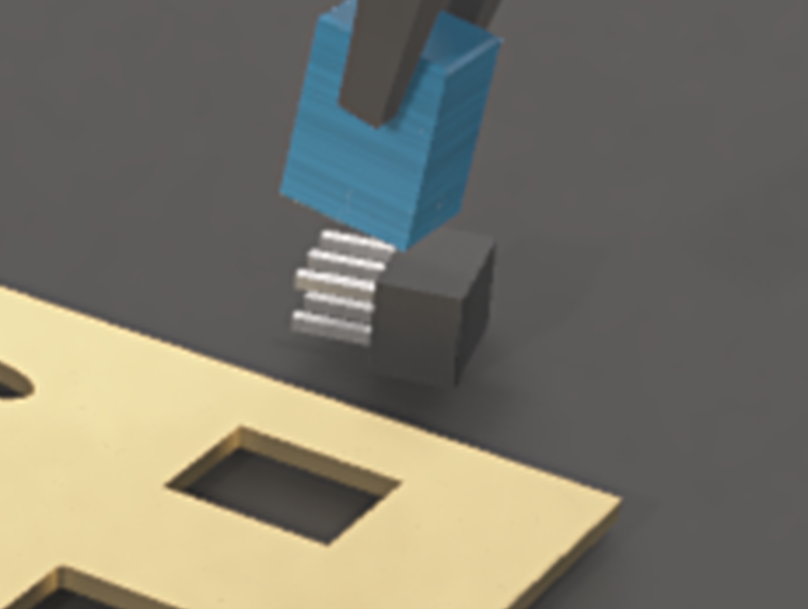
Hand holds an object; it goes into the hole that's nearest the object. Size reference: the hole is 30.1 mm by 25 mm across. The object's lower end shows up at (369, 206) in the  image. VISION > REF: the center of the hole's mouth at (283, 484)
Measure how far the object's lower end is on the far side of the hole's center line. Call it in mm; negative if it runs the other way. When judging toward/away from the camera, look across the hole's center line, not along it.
9.0

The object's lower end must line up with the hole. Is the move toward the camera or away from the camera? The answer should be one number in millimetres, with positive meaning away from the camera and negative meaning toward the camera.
-9.0

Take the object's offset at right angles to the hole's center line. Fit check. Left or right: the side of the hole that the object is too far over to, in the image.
Right

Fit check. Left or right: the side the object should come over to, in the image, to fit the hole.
Left

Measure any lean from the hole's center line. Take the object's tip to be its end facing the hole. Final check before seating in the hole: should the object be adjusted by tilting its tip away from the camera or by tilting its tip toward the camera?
It should be adjusted by tilting its tip 3° toward the camera.

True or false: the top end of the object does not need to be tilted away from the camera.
False

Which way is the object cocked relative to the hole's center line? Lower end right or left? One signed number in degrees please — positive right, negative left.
-7

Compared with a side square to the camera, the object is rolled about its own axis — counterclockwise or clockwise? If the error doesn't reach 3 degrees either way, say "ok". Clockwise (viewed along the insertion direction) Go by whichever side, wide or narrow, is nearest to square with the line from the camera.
Clockwise

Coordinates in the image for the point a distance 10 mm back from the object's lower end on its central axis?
(382, 150)

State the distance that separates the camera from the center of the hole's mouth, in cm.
68.7 cm

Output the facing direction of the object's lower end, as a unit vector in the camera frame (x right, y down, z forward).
[-0.17, 0.90, 0.41]

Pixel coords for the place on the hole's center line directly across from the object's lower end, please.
(304, 226)

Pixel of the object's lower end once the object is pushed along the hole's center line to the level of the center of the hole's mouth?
(347, 462)

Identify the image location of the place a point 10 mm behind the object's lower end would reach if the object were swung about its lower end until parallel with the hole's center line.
(374, 147)
